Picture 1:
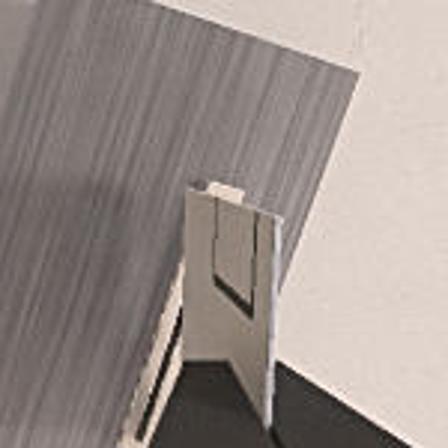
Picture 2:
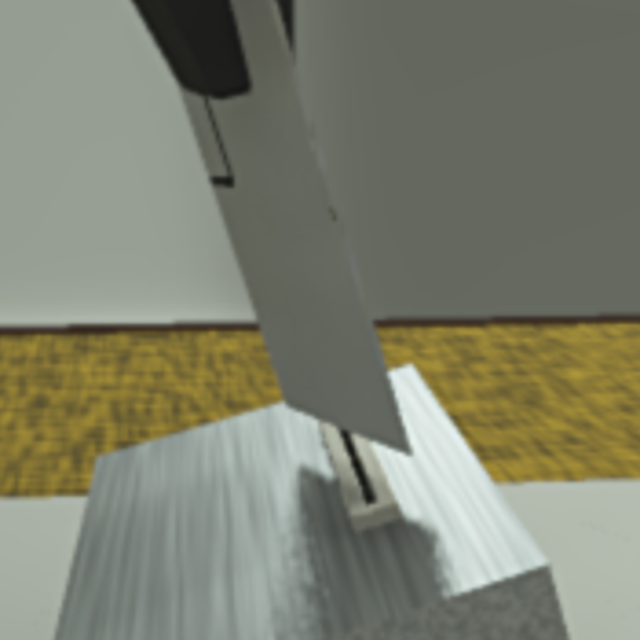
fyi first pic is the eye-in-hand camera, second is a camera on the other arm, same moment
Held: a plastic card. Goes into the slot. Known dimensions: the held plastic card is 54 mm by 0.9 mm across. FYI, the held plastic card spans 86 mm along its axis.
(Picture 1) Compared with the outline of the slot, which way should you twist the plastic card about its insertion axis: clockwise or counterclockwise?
Twist it clockwise.
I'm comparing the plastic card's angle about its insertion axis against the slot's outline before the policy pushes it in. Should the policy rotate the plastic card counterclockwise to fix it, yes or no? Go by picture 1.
No.
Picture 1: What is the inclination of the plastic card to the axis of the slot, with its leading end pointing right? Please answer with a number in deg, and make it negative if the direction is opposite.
0
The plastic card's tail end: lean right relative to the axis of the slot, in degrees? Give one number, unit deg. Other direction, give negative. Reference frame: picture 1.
0
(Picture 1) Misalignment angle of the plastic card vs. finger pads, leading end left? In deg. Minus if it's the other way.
0
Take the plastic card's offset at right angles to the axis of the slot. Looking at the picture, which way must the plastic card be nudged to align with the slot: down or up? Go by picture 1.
Down
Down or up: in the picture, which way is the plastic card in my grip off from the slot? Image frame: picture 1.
up
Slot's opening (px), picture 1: (179, 324)
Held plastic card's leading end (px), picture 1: (183, 319)
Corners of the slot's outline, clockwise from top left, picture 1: (217, 201), (224, 203), (143, 439), (135, 437)
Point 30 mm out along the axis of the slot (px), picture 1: (196, 354)
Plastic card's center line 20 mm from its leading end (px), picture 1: (195, 338)
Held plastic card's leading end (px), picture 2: (344, 429)
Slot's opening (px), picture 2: (353, 454)
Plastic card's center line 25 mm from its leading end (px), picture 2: (299, 289)
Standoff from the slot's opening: 4 mm
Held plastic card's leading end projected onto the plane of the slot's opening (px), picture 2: (351, 451)
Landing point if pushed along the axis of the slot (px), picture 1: (181, 315)
